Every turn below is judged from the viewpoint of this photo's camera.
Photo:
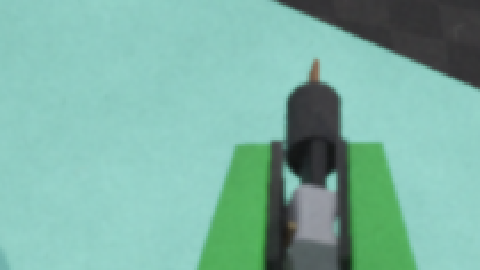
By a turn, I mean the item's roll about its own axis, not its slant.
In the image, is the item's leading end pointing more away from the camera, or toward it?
away
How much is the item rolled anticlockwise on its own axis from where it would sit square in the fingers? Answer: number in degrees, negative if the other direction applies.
-17.5
